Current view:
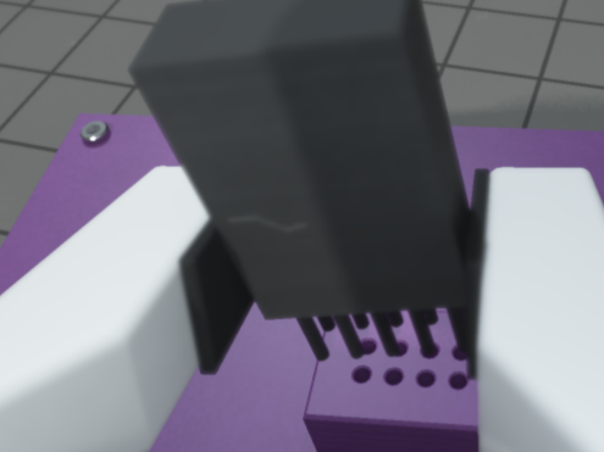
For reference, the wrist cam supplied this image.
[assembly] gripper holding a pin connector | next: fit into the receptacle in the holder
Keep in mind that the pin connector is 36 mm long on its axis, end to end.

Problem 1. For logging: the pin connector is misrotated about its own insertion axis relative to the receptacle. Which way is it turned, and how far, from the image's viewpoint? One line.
counterclockwise 3 degrees
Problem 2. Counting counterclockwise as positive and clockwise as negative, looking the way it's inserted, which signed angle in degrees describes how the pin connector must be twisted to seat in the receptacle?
-3°
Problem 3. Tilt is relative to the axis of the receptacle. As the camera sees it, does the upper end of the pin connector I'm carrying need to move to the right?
Yes
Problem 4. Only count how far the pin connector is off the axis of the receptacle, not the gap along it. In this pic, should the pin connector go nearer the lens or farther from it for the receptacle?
Farther
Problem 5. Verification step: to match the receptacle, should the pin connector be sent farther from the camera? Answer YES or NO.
YES
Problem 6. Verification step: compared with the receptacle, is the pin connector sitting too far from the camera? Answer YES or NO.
NO
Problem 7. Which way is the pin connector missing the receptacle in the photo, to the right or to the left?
It's missing it to the left.
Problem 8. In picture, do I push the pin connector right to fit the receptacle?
Yes
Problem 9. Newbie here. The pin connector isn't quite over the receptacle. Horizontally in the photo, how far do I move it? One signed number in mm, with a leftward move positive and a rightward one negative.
-2.8 mm
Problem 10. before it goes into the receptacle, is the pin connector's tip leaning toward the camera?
yes
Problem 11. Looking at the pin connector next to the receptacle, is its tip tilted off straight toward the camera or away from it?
Its tip is tilted off toward the camera.
